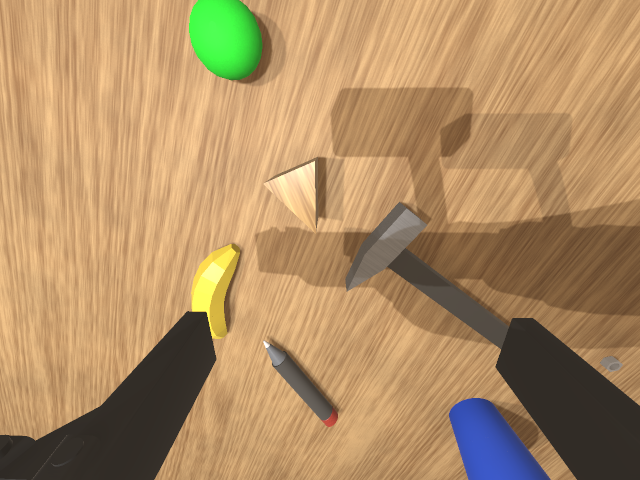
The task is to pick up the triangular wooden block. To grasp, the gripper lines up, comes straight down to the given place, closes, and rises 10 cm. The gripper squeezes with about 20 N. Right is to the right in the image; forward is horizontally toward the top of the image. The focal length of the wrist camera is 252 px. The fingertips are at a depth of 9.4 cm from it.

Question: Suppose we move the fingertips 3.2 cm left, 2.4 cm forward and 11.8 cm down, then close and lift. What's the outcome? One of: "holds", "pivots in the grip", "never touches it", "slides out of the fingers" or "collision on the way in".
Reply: holds

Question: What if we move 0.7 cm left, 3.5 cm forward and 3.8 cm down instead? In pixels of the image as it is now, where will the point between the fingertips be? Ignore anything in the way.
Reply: (335, 219)

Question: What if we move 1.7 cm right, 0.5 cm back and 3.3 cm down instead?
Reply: (382, 299)

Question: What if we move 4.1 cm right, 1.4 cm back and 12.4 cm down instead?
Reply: (389, 245)

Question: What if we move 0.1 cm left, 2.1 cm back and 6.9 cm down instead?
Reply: (341, 287)
